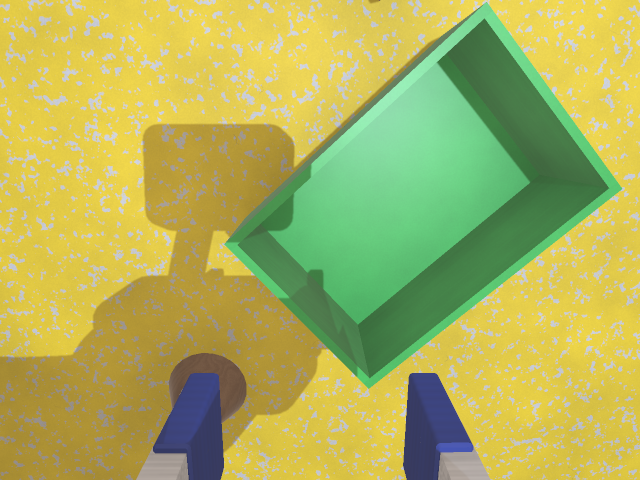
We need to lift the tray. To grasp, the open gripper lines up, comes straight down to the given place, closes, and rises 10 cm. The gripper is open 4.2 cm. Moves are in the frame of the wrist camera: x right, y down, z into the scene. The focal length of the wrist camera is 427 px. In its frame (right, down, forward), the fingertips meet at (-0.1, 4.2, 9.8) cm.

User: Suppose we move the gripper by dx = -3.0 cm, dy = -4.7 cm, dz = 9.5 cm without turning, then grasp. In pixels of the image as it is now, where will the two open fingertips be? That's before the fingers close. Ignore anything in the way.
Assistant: (203, 228) and (296, 228)

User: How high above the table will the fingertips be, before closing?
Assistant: 4.8 cm

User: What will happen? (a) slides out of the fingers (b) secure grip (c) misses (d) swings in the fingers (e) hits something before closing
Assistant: b

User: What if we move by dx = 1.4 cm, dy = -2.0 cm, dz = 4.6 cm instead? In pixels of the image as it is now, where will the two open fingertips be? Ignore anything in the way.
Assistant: (295, 304) and (420, 304)

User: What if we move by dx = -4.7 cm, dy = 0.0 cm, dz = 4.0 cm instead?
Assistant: (104, 368) and (234, 368)
